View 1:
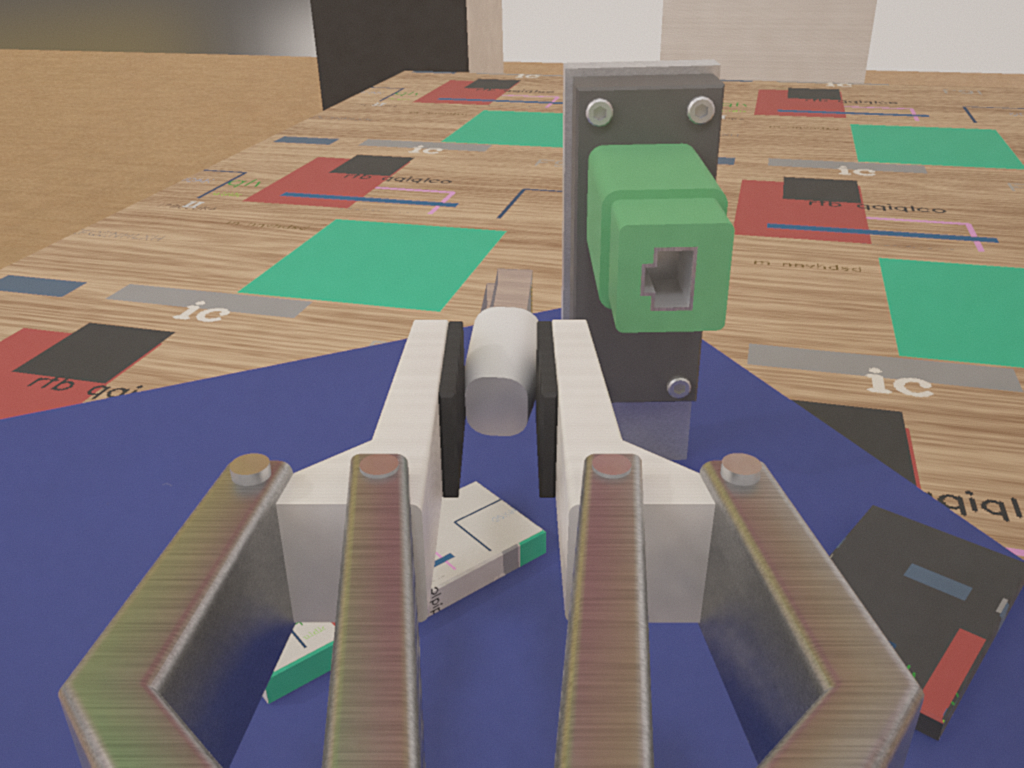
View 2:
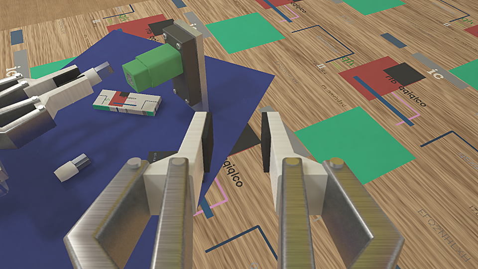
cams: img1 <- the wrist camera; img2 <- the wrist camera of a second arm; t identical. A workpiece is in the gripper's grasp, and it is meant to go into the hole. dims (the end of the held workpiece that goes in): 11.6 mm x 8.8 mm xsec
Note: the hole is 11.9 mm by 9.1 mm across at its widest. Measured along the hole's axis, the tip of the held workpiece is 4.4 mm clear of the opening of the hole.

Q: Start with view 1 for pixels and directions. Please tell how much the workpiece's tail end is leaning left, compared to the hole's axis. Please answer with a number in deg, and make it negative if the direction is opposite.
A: 8
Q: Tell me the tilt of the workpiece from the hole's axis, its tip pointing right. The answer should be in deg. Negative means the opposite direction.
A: 8
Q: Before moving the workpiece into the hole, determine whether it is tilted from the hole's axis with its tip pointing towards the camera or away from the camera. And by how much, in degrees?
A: Towards, 8 degrees
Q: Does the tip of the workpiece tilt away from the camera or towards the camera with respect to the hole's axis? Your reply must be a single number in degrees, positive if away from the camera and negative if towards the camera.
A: -8
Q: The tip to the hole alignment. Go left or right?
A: Right
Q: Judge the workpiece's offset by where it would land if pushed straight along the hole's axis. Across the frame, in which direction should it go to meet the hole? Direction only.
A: right
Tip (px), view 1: (515,294)
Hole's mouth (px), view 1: (673,279)
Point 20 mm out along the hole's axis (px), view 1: (691,322)
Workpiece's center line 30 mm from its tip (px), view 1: (499,391)
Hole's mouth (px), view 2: (130,79)
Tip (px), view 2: (111,67)
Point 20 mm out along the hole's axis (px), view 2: (111,88)
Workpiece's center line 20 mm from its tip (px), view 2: (93,76)
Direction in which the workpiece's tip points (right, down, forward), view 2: [0.79, -0.55, 0.27]
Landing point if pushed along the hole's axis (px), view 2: (114,65)
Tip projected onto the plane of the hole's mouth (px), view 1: (515,285)
